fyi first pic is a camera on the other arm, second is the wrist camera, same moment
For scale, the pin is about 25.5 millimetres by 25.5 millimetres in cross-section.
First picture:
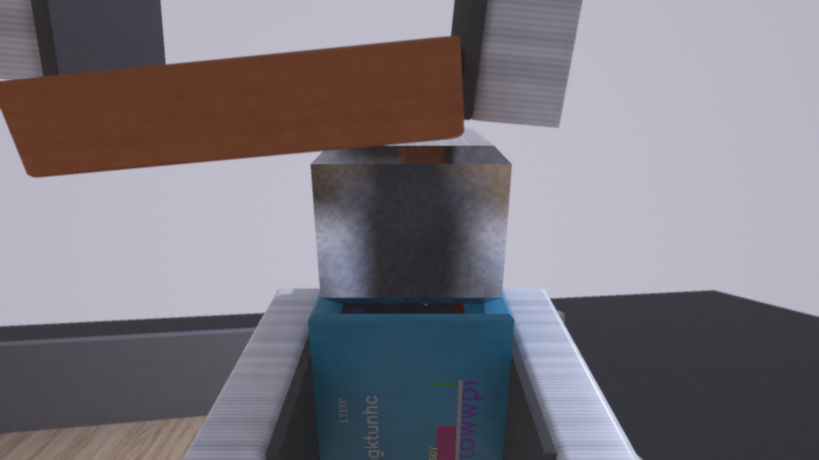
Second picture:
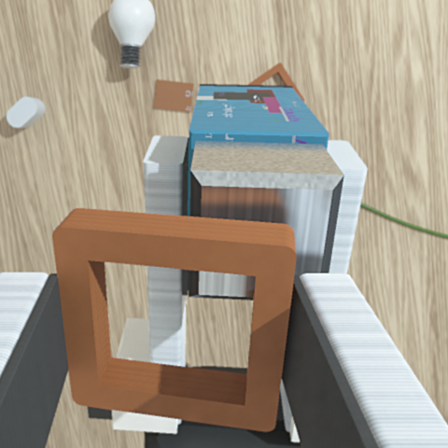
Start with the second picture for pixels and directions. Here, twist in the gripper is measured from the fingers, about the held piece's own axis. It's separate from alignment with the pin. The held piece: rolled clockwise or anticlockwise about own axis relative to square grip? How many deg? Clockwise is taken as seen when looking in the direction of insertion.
0°
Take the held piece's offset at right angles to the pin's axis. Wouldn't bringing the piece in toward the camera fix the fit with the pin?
Yes
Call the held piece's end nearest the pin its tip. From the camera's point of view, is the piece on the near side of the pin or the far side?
The far side.
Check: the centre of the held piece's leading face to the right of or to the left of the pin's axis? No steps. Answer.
Left
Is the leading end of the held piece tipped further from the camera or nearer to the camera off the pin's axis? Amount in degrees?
1° nearer
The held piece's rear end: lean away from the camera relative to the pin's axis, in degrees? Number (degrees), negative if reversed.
+1
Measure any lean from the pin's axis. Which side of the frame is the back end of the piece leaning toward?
Left
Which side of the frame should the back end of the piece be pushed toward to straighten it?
Right
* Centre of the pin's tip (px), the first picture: [411, 135]
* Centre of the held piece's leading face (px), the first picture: [294, 129]
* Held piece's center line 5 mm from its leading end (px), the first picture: [286, 87]
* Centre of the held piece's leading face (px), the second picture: [177, 309]
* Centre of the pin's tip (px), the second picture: [261, 245]
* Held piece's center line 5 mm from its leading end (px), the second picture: [173, 326]
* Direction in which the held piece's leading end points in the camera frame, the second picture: [0.17, -0.42, 0.89]
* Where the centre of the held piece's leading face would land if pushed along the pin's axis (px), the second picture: [178, 302]
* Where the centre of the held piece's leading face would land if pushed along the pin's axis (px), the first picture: [296, 148]
